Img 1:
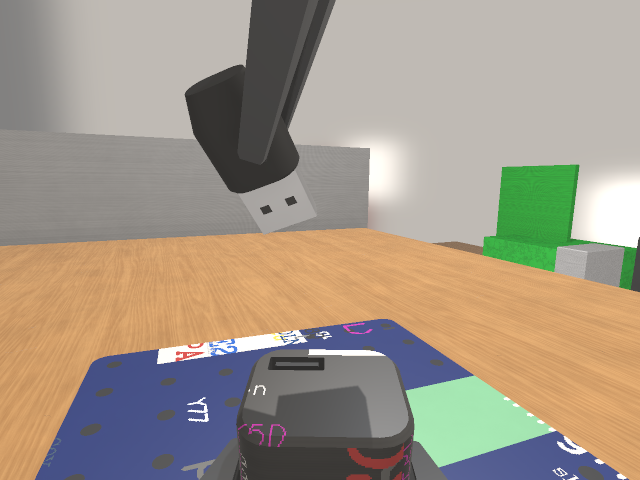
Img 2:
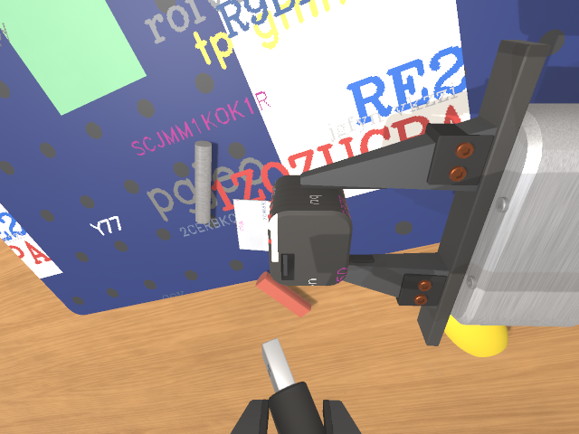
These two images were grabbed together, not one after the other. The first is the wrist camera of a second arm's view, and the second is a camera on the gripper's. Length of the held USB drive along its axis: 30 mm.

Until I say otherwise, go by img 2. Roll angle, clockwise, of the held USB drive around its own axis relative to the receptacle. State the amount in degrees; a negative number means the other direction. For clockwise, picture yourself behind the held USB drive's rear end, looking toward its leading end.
-1
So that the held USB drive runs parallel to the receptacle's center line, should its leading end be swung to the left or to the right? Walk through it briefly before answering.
Leading end at (269, 346)
20 mm back along its center line: (298, 426)
If it were straight, that would be at (263, 424)
The difference has a component of 35.7 px to the right
At about 4.29 px/mm, that's 35.7 / 4.29 = 8.3 mm
Its rear end leans asin(8.3 / 20) = 25° that way, so its leading end points to the left
Answer: right
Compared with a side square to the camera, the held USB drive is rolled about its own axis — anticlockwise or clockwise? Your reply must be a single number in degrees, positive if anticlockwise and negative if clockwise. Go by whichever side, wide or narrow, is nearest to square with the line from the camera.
-6
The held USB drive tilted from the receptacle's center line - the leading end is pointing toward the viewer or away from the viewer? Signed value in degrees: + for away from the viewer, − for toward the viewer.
-21
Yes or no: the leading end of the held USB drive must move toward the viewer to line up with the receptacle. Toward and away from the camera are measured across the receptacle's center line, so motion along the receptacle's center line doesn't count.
yes
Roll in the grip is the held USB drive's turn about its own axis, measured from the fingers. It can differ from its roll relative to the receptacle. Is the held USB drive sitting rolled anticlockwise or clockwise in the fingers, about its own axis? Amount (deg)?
clockwise, 5 degrees
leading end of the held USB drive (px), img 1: (290, 220)
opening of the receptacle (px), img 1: (296, 363)
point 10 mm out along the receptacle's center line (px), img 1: (295, 323)
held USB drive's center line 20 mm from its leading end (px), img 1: (244, 136)
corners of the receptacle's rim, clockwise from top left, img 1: (270, 356), (324, 357), (324, 370), (267, 369)
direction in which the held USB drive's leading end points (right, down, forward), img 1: [0.35, 0.70, 0.62]
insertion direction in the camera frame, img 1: [0.00, 0.96, 0.29]
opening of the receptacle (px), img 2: (287, 267)
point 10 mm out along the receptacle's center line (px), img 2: (287, 287)
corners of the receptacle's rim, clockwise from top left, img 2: (280, 253), (294, 253), (294, 280), (281, 280)
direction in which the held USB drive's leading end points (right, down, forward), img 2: [-0.39, -0.75, 0.54]
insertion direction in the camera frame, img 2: [0.01, -0.54, 0.84]
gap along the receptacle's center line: 31.6 mm
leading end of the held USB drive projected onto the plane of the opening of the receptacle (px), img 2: (275, 269)
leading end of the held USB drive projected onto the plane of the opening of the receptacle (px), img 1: (293, 351)
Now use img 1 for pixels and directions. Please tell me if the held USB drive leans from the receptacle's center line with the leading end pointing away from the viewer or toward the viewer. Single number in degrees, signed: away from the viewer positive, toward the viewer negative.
23
